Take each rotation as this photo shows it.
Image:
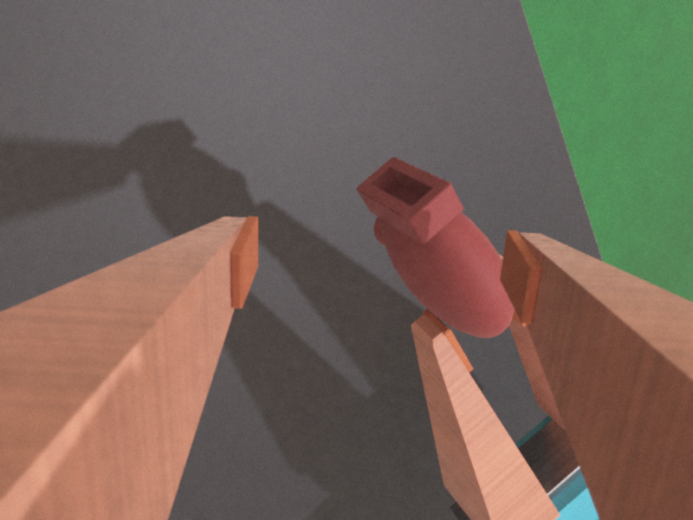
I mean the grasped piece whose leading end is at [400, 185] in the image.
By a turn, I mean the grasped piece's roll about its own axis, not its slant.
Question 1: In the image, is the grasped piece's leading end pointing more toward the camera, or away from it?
toward
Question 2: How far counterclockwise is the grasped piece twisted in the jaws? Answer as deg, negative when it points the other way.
3
